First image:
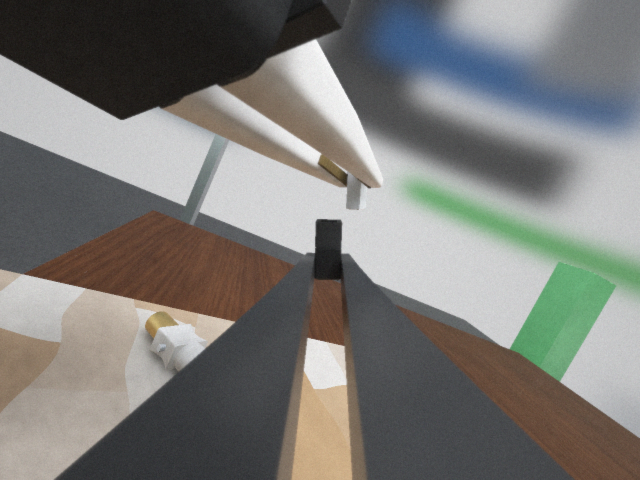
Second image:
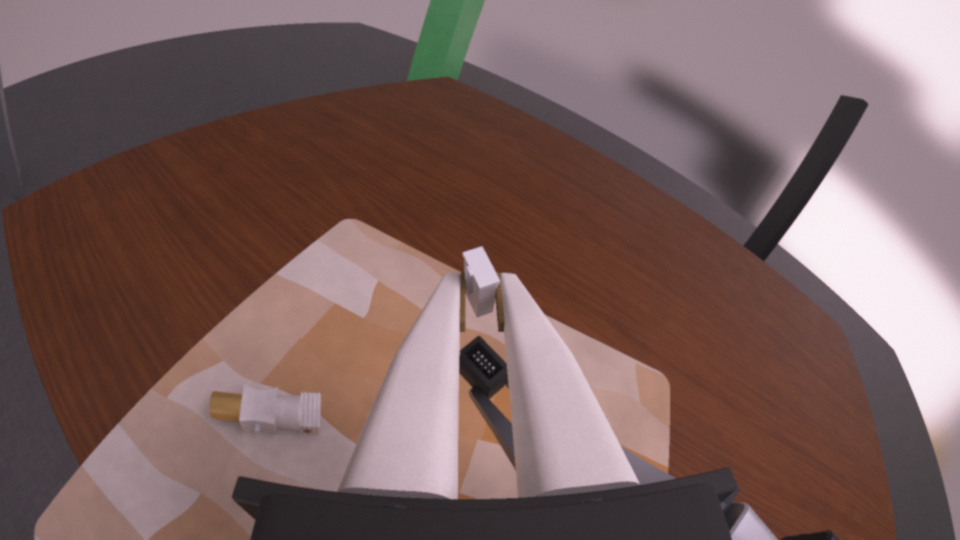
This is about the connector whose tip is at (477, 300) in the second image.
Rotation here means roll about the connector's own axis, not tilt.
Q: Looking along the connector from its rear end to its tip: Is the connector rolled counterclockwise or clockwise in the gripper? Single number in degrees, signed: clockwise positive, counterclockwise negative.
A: -22
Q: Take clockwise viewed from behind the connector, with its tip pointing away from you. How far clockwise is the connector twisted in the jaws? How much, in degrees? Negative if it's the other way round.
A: -22
